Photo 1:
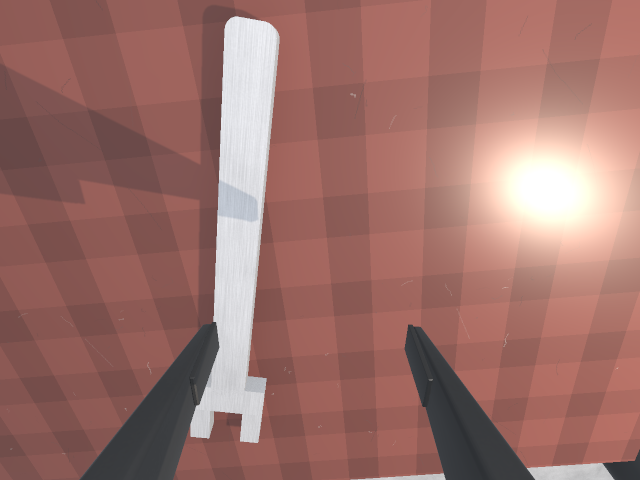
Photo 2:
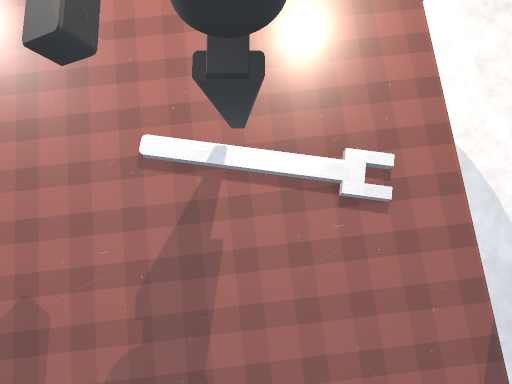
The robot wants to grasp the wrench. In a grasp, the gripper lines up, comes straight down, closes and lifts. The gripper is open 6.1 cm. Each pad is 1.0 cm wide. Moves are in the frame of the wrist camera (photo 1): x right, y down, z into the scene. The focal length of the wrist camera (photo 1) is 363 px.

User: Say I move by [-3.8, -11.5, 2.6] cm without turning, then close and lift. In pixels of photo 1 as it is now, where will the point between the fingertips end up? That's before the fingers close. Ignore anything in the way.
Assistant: [217, 29]

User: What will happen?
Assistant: It swings in the fingers, since they grip too far from its center of mass.

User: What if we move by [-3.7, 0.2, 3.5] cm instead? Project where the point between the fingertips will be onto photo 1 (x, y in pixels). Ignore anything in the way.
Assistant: [226, 318]

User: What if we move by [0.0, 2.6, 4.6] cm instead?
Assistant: [314, 366]

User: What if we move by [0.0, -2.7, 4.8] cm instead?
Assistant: [314, 249]
